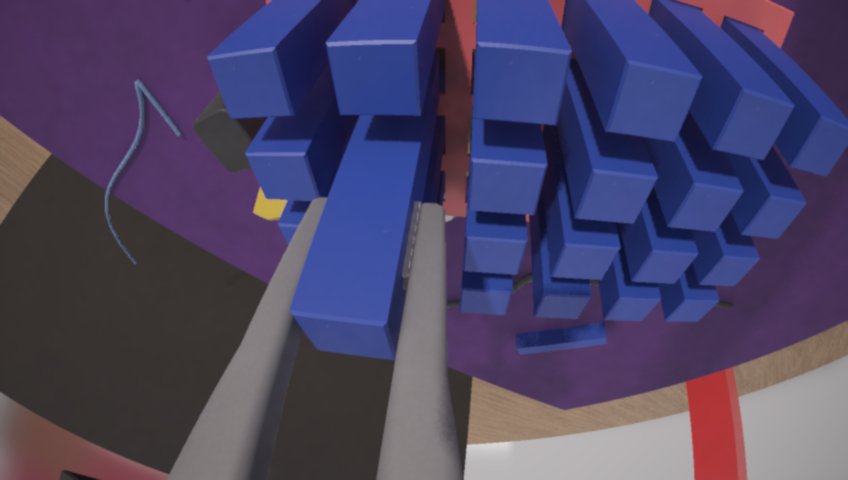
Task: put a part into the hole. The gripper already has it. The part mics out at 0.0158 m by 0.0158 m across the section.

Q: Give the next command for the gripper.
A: Move the part 0.8 mm to the right. Then push it straight in.
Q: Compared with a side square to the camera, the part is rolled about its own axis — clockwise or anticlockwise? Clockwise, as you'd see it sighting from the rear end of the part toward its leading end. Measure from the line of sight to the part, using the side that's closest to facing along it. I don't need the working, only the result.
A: Anticlockwise
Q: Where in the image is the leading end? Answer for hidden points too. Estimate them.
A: [414, 75]
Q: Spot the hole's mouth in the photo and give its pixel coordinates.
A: [417, 71]
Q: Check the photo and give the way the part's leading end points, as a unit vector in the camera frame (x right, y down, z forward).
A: [0.12, -0.79, 0.60]
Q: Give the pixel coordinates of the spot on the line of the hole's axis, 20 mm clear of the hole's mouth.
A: [408, 105]
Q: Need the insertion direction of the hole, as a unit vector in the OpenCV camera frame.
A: [0.12, -0.79, 0.60]
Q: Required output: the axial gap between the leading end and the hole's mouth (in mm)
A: 2.1
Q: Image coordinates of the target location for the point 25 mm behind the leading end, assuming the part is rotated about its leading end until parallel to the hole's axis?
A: [401, 119]
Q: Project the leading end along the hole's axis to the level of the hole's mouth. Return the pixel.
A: [415, 72]
